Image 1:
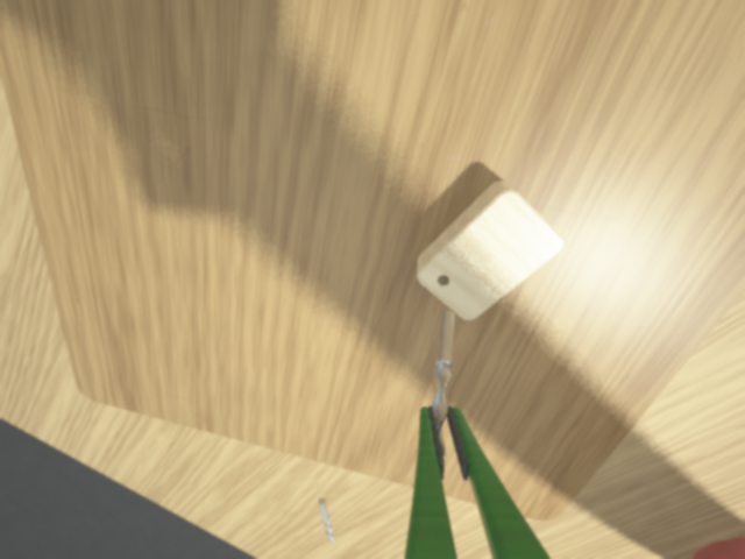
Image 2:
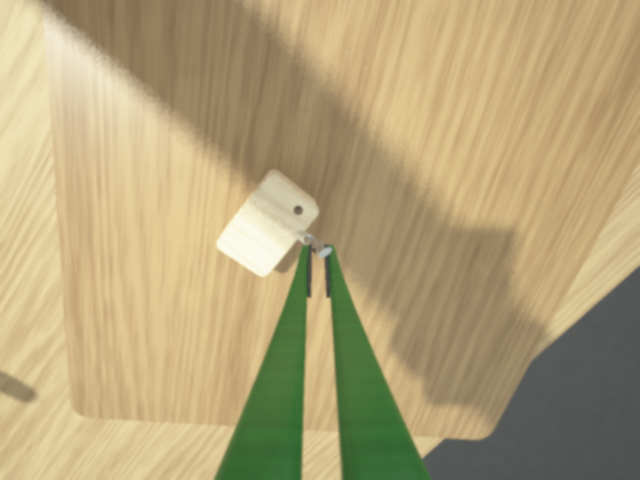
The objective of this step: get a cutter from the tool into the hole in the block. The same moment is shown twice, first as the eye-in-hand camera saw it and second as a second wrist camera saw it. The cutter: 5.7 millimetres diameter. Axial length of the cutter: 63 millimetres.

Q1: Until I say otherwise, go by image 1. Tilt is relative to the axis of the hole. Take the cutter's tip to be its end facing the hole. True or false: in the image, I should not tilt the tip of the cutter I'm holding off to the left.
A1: False
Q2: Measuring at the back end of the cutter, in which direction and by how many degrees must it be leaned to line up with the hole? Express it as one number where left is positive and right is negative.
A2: -8°
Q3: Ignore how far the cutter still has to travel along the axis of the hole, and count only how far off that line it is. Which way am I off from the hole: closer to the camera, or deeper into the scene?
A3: Closer to the camera.
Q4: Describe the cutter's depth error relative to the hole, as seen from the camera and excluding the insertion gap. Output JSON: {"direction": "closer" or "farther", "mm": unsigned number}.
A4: {"direction": "closer", "mm": 3.7}
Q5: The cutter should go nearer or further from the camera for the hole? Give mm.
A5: Further, 3.7 mm.
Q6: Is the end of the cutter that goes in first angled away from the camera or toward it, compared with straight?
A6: toward
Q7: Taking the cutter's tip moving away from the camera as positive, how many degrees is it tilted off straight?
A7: -12°
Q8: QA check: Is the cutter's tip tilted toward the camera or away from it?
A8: The tip is tilted 12° toward the camera.
